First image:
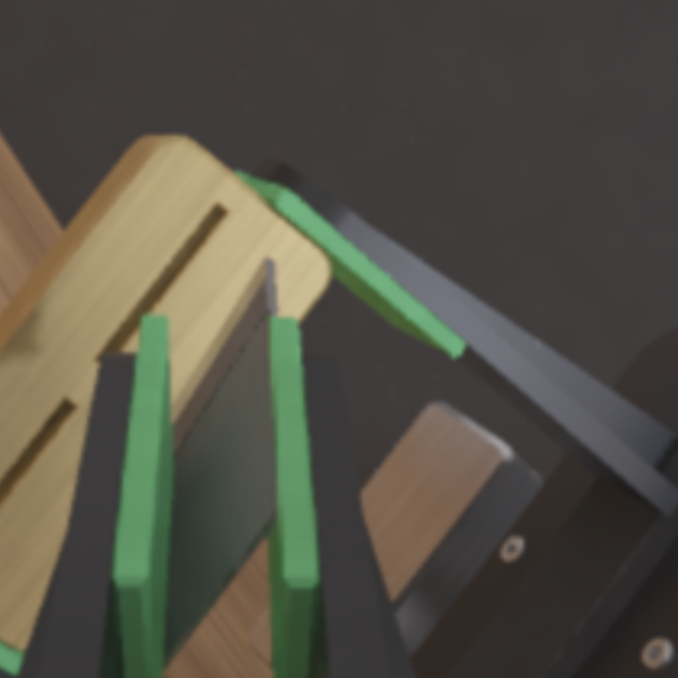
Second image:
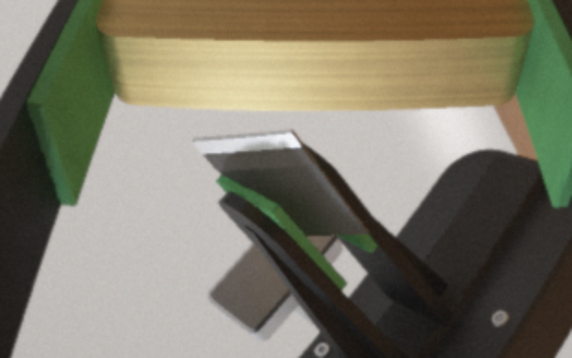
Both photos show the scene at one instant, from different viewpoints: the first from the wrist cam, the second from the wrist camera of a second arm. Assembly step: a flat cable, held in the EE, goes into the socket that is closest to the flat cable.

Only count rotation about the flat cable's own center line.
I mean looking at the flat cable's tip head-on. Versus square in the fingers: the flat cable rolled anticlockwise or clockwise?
anticlockwise
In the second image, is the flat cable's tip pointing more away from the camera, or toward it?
toward
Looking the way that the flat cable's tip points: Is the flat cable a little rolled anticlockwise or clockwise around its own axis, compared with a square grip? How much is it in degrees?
clockwise, 27.8°
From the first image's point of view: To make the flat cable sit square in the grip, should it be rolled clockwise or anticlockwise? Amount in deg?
anticlockwise, 27.8°
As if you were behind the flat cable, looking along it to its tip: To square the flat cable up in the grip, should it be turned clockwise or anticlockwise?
anticlockwise
